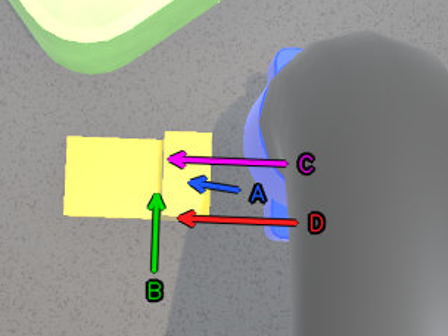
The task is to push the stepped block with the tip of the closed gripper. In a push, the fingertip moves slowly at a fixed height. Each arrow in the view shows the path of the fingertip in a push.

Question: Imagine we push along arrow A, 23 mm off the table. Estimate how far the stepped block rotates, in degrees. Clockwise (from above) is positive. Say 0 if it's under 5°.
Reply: 0
